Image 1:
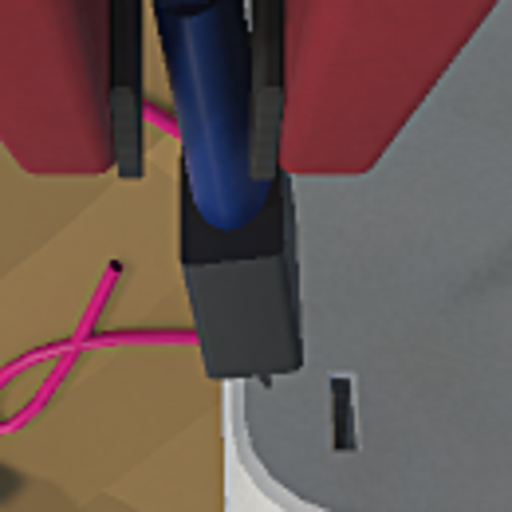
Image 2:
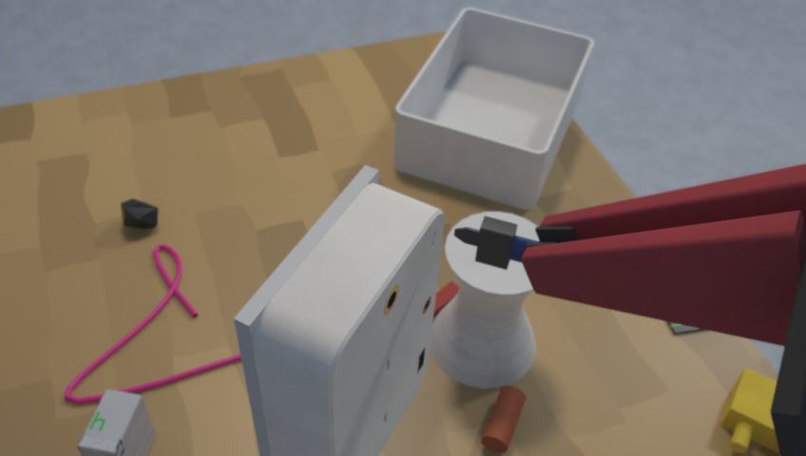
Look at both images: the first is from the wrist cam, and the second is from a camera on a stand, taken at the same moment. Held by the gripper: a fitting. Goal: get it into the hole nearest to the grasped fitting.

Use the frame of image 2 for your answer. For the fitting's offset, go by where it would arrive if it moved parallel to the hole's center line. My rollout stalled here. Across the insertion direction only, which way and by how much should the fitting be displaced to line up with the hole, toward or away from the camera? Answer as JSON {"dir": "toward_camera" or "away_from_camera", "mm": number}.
{"dir": "toward_camera", "mm": 4}
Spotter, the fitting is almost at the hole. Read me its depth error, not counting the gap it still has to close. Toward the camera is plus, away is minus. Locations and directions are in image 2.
-4 mm
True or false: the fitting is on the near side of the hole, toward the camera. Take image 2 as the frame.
False
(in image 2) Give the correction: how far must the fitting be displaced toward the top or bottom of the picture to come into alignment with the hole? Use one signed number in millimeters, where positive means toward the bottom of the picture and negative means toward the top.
+5 mm
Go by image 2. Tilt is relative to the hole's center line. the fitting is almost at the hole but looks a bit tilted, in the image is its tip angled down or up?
its tip is angled down.
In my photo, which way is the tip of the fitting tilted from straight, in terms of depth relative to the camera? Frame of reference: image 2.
Toward the camera
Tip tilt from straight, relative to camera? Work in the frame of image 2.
6° toward the camera.
